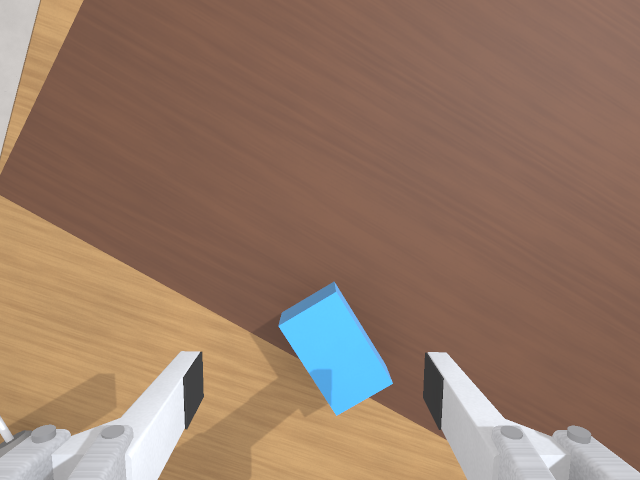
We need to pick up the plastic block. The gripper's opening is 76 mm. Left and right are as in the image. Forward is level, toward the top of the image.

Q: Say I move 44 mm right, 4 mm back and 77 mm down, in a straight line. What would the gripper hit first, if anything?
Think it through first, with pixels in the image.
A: Path of the gripper's tip: [313, 374] to [397, 314]
Height above the table: 68 mm to -9 mm
After 56 mm, a finger hits the plastic block at [292, 317].
Answer: The plastic block
